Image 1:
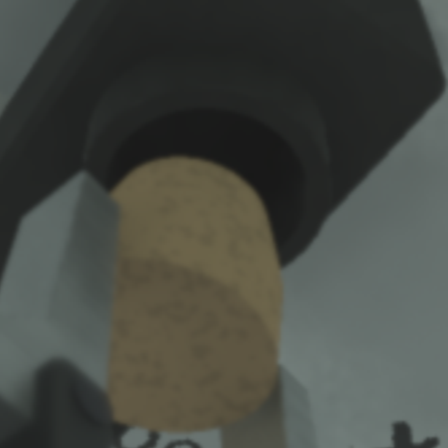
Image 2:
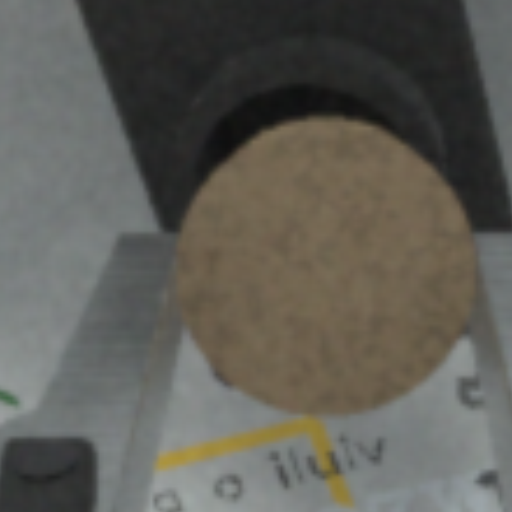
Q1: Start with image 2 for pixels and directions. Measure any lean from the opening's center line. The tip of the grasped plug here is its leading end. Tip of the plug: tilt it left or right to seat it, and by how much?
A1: Right by 2°
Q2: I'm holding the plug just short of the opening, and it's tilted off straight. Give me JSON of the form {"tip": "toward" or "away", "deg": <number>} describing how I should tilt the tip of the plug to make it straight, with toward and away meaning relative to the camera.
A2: {"tip": "toward", "deg": 9}
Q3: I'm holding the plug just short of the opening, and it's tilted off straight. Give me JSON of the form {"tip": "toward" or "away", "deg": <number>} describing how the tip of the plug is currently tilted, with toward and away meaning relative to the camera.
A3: {"tip": "away", "deg": 9}
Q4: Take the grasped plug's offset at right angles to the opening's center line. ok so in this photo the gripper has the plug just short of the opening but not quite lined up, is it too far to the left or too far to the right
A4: too far to the right
